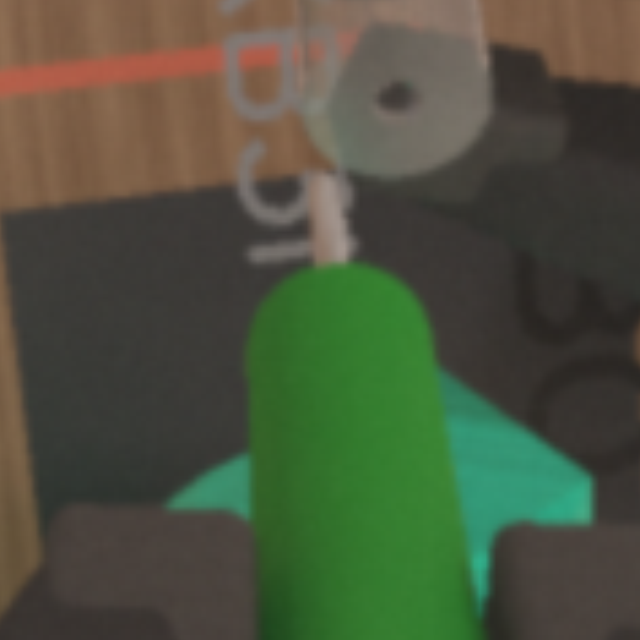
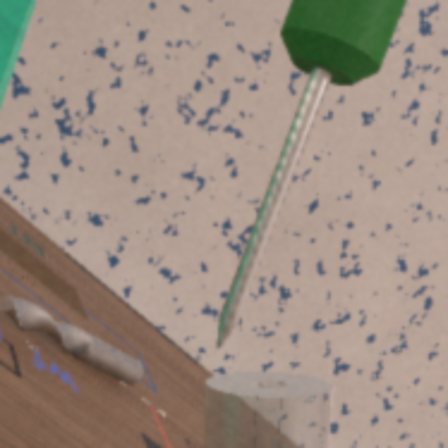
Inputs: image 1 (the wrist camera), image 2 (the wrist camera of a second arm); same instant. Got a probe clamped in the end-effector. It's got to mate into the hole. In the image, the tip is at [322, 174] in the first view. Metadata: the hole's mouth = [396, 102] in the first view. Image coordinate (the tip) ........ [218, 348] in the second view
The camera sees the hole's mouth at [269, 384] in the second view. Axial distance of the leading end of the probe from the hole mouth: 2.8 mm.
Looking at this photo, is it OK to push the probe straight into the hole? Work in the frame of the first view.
Not yet. Tilt the probe's rear end 21.1° further from the camera, pivoting on its tip. Move the probe 5.4 mm to the right and 3.1 mm nearer to the camera. Then guide it straight in.
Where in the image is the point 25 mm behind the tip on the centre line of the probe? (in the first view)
[335, 312]
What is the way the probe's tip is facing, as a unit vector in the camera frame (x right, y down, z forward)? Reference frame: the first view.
[0.01, -0.47, 0.88]
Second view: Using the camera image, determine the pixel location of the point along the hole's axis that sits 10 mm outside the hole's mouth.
[274, 283]
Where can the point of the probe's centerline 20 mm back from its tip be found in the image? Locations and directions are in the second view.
[289, 158]
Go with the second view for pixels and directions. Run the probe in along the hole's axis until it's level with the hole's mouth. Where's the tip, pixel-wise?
[217, 375]
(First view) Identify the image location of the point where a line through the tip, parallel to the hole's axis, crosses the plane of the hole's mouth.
[320, 147]
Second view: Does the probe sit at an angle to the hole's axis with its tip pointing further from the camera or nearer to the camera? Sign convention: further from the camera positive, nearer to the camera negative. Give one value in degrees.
-10.3
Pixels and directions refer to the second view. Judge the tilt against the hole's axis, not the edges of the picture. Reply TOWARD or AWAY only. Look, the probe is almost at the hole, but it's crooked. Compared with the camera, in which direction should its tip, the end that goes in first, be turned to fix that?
AWAY
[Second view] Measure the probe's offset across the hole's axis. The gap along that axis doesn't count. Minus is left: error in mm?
-5.4 mm
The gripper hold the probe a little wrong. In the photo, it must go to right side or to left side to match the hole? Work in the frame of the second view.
Right side
